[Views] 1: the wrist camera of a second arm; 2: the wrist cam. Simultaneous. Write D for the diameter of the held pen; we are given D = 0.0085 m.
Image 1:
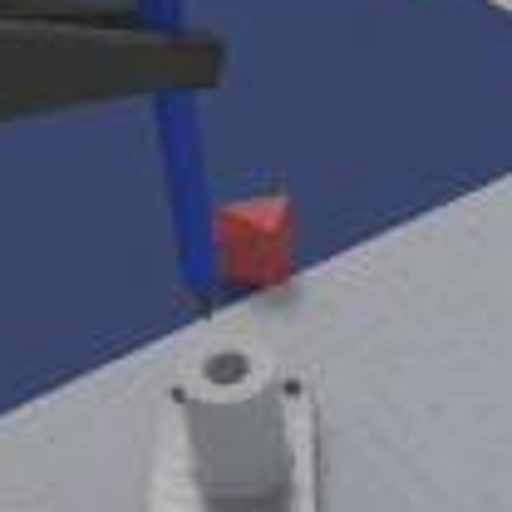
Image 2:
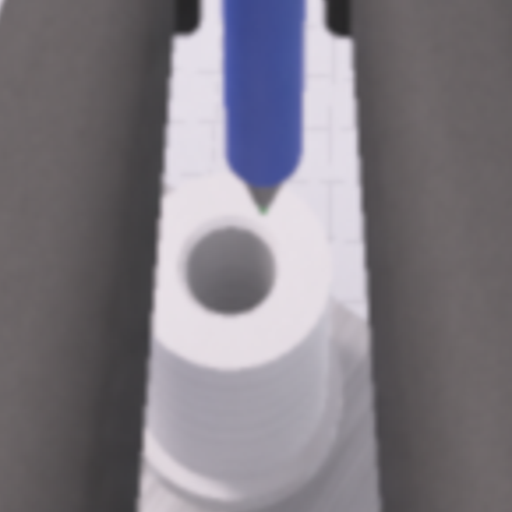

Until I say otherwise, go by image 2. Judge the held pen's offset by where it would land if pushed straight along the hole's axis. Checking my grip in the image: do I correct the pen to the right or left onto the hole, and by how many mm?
Left, 3.8 mm

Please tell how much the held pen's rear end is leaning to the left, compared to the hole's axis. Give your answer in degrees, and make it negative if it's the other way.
0

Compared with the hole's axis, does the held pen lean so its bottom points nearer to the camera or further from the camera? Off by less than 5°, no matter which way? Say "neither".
neither

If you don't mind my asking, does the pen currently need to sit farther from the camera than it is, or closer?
farther

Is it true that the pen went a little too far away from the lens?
No
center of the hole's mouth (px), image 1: [226, 366]
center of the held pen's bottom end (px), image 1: [208, 321]
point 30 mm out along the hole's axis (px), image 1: [211, 269]
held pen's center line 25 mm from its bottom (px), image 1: [194, 235]
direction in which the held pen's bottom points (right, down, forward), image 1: [0.03, 0.74, 0.67]
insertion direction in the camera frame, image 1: [0.03, 0.74, 0.67]
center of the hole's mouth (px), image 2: [230, 266]
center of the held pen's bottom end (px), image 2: [263, 212]
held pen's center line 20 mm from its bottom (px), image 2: [263, 107]
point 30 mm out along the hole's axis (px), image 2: [228, 121]
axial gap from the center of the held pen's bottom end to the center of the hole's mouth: 19.7 mm
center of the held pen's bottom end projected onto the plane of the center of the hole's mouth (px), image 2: [263, 304]
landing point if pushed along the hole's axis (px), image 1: [219, 383]
